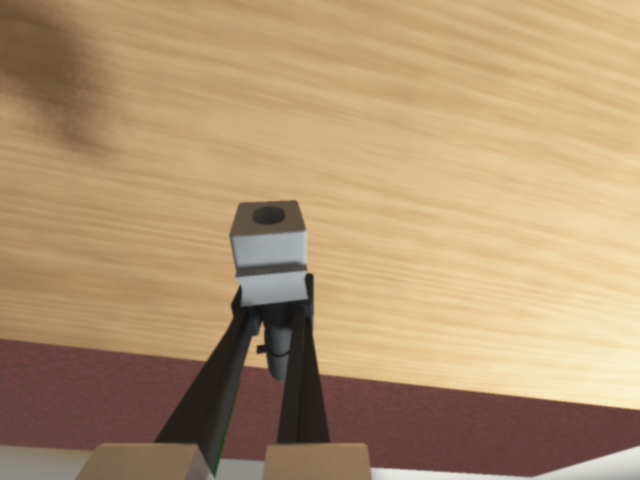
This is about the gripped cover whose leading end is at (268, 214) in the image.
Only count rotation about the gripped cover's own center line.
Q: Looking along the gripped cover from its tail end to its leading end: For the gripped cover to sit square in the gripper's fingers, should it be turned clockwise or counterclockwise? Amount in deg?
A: Counterclockwise, 11 degrees
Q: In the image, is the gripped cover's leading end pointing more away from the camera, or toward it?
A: Toward
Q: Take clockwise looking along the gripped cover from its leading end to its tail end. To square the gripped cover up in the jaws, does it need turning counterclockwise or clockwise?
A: Clockwise
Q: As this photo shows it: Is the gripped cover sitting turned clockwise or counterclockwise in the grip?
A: Counterclockwise
